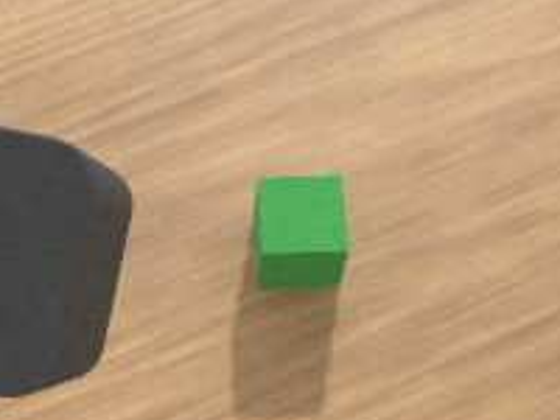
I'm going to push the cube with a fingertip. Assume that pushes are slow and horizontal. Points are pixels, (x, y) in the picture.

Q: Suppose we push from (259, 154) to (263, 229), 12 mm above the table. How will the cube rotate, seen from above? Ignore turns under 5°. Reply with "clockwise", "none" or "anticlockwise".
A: anticlockwise
